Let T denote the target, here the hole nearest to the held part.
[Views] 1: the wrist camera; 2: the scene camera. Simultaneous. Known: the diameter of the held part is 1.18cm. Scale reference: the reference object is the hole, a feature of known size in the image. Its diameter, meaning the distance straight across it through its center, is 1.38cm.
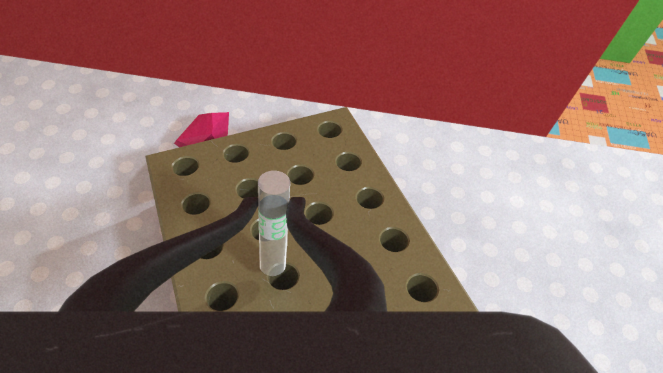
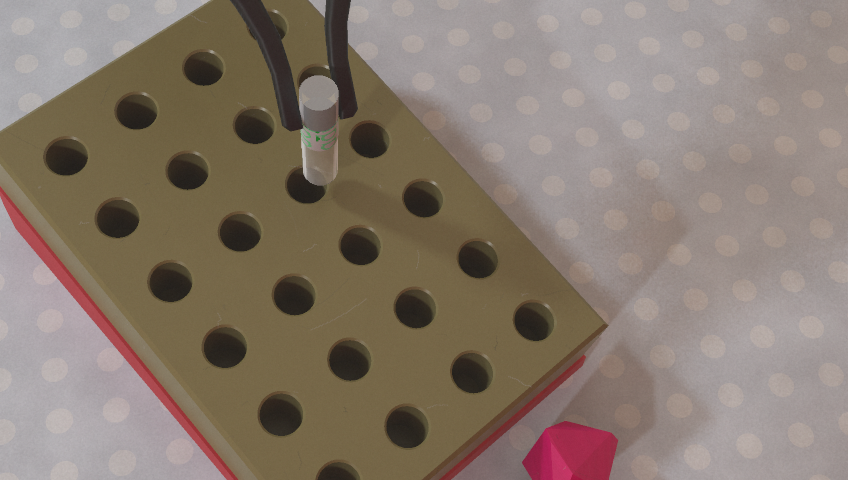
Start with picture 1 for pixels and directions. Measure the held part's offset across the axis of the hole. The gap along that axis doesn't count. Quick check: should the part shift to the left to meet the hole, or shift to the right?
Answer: It should shift to the right.
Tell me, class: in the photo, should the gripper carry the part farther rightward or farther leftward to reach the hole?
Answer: It should carry it farther rightward.
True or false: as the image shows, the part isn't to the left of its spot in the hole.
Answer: False
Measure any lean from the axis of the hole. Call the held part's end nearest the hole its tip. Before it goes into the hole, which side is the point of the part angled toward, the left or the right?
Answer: It's angled toward the left.
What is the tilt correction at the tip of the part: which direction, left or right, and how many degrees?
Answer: Right, 4.4°
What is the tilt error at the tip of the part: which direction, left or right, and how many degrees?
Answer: Left, 4.4°
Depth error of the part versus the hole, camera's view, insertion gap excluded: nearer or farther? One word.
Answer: farther
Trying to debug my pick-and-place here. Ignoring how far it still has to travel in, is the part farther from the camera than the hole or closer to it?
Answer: Farther
